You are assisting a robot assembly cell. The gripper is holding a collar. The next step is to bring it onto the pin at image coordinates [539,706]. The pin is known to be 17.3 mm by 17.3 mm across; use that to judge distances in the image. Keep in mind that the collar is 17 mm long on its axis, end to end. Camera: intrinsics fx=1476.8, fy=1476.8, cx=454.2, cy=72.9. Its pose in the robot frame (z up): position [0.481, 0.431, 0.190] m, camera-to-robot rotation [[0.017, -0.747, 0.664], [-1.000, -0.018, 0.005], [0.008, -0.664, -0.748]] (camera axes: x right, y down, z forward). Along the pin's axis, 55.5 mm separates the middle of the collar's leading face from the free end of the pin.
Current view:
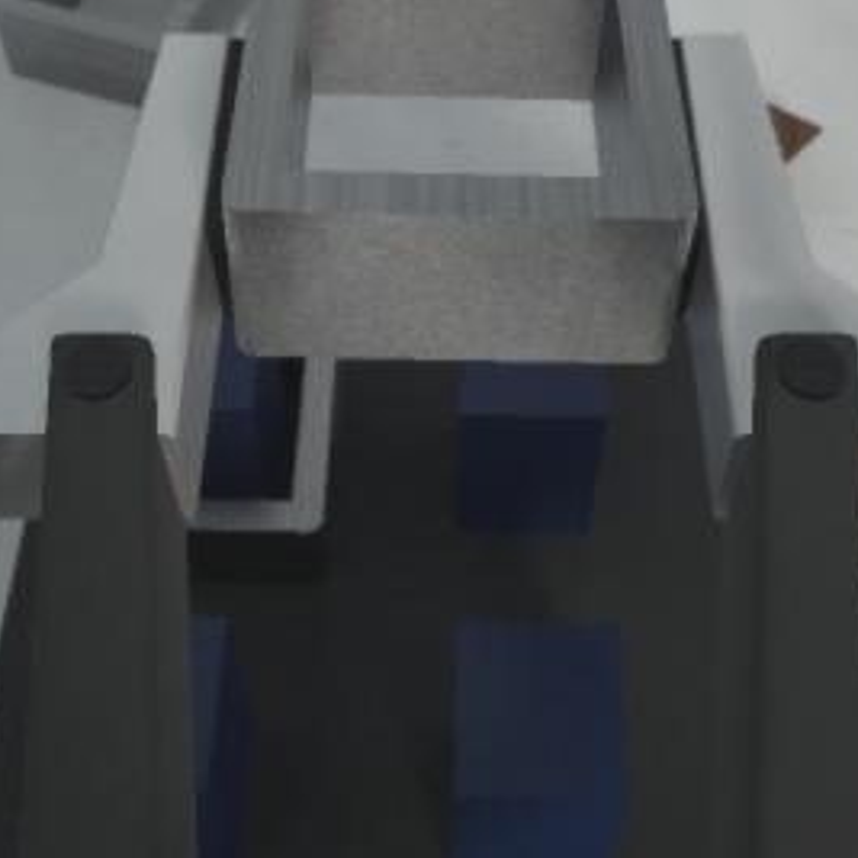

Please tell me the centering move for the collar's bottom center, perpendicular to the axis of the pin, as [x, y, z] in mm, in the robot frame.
[-22.5, -9.7, 0.0]
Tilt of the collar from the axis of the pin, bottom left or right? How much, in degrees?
1.1 degrees left
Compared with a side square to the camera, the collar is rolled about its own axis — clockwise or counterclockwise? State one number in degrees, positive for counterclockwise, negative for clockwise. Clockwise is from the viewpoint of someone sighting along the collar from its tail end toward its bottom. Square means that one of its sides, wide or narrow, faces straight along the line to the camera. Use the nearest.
2.2
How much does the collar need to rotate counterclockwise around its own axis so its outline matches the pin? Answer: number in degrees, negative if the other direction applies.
-0.9
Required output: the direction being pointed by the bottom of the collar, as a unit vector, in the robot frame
[-0.10, 0.03, -0.99]
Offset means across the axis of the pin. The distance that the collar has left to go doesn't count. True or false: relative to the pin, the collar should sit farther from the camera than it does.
False
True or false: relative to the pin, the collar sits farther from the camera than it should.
True
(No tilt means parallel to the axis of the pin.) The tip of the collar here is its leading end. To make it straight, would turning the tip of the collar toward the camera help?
No
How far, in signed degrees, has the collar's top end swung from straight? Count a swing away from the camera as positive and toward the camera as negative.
+5.9°
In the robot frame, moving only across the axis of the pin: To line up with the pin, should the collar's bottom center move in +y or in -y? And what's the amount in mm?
10 mm -y
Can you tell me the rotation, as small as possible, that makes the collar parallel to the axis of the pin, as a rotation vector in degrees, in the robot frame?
[-1, -6, 0]
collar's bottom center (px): (452, 201)
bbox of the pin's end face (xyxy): [453, 621, 629, 799]
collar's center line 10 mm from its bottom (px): (456, 115)
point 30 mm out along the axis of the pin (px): (557, 588)
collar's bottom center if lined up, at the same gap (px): (578, 449)
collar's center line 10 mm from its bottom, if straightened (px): (453, 125)
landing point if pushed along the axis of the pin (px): (449, 497)
